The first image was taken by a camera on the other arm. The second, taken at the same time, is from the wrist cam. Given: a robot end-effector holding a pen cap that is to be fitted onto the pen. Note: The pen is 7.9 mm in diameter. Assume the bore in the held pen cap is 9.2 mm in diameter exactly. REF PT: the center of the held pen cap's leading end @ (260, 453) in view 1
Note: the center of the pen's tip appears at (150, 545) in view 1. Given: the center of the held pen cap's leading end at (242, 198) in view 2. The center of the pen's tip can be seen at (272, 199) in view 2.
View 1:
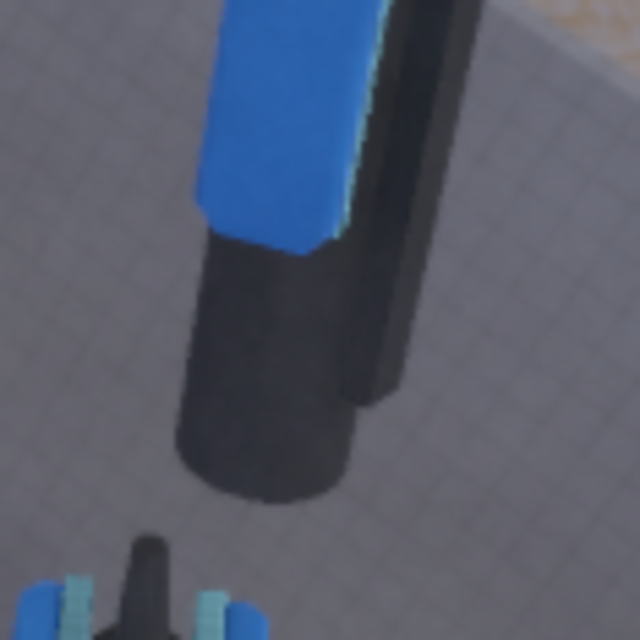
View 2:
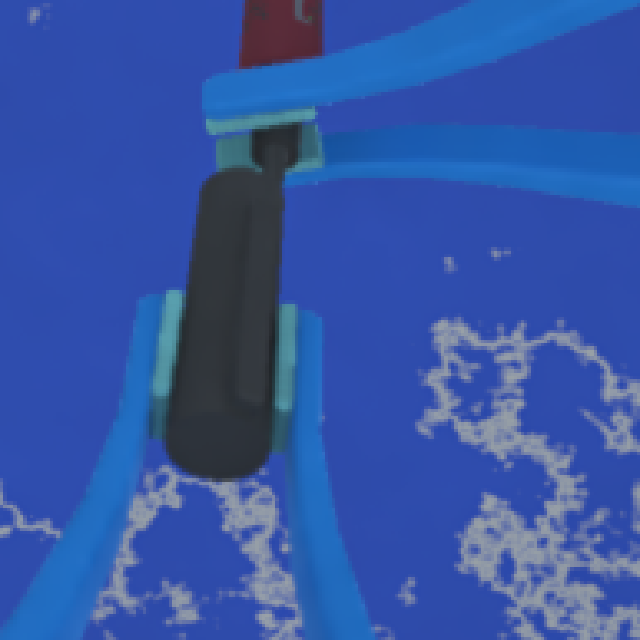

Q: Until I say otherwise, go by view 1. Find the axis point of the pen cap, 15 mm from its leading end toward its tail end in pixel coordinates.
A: (296, 257)

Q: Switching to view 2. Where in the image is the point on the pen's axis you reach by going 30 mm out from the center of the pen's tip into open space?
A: (262, 373)

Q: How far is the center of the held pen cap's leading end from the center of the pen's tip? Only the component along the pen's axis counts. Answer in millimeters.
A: 6 mm

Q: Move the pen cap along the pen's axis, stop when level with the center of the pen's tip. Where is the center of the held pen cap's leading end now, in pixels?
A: (244, 166)

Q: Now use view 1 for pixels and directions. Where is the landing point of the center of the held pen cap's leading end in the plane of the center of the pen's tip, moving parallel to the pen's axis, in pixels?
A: (250, 528)

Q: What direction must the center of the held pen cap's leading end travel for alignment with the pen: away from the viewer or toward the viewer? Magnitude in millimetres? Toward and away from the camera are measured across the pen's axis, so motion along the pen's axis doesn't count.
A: toward, 3 mm

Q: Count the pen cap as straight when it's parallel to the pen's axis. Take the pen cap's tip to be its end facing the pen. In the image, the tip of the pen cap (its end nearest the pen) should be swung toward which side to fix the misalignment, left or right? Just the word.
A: right

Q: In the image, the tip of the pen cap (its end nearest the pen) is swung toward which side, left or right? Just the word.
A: left

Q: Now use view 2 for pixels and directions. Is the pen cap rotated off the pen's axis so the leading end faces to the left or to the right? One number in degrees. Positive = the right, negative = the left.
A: 0.6
